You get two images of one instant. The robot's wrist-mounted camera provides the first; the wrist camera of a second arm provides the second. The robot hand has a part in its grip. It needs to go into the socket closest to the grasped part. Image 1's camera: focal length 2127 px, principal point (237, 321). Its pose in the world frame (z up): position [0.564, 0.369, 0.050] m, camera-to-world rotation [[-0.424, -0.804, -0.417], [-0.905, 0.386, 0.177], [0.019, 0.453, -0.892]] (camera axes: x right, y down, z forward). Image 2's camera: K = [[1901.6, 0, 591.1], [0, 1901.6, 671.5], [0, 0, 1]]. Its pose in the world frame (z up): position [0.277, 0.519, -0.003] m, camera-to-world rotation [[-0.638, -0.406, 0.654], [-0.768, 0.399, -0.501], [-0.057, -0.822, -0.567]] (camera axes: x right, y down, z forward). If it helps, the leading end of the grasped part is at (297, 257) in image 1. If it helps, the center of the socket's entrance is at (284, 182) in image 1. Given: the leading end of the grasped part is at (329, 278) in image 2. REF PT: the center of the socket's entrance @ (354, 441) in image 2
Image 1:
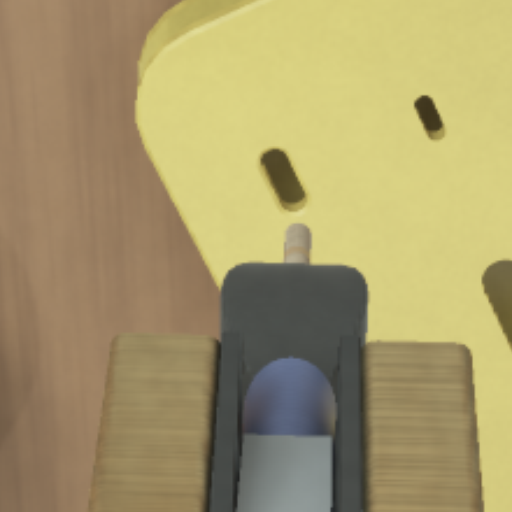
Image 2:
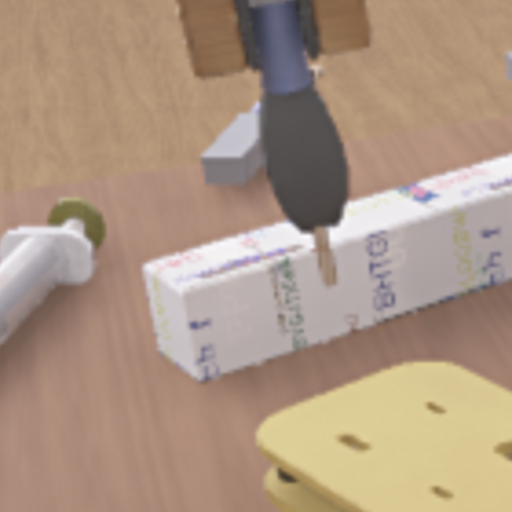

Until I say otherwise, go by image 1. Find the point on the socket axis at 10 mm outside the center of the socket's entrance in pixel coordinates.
(288, 227)
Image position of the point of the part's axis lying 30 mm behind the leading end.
(289, 432)
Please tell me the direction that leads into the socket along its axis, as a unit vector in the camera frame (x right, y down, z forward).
[-0.02, -0.45, 0.89]
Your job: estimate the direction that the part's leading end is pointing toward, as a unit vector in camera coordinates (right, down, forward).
[0.05, -0.42, 0.90]
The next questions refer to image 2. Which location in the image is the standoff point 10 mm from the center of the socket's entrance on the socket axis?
(345, 378)
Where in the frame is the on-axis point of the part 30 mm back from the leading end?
(282, 62)
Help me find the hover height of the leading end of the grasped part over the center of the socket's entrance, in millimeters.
23.6 mm
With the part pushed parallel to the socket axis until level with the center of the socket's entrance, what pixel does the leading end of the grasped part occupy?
(351, 430)
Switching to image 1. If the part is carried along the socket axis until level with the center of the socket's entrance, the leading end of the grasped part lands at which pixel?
(286, 146)
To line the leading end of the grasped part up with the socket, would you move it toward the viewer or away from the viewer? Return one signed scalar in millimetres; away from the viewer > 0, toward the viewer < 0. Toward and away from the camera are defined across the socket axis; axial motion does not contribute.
3.5
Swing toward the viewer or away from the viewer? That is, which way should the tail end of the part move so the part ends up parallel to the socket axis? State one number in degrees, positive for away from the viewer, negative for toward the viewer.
2.2
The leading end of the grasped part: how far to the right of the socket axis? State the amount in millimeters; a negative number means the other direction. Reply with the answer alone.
0.5
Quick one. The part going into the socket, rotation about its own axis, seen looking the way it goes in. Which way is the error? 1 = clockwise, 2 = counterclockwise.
1
